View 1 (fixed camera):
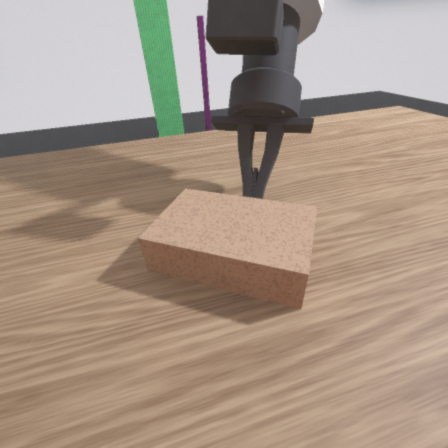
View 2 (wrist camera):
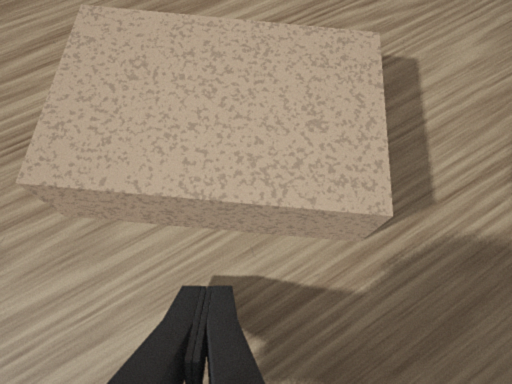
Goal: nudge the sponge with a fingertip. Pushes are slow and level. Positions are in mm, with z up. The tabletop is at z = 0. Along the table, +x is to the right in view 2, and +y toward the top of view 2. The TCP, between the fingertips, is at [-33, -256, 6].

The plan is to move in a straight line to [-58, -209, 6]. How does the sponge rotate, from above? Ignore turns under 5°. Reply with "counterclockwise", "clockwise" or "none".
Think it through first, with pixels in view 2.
The push goes from [207, 301] to [140, 163].
In view 2, it goes mostly up.
The center of mass is at [221, 124]. Projected to the push's height, it's at [222, 137].
The push's line passes left of the center of mass.
Pushing up, left of the center of mass, turns it clockwise.
Answer: clockwise

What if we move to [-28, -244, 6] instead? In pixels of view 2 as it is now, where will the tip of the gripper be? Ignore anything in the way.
[222, 262]

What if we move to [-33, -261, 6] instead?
[206, 321]
